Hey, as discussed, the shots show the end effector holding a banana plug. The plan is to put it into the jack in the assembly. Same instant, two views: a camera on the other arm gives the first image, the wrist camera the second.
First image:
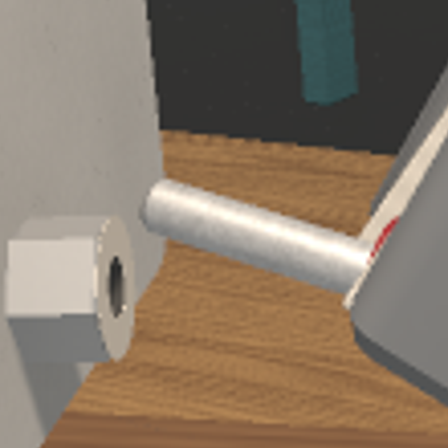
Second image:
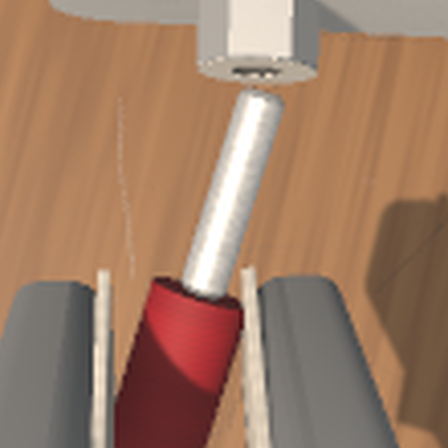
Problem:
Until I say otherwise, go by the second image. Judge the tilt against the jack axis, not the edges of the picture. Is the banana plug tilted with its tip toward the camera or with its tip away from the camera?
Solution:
It's tilted 14.5° with its tip toward the camera.
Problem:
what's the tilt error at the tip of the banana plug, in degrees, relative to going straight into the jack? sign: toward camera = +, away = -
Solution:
+14.5°
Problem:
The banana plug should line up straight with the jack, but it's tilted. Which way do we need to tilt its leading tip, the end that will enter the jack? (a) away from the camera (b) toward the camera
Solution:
a
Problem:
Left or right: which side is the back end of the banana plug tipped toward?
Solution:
Left
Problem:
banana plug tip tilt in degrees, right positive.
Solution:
15.0
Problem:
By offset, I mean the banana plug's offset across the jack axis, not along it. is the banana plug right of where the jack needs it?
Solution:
yes
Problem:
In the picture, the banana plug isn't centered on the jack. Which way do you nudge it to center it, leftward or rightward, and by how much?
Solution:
Leftward, 0.7 mm
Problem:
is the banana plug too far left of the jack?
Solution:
no
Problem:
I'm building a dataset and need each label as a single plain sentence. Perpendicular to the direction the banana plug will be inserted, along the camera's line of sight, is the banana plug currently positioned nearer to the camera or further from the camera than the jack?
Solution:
It is positioned nearer to the camera.
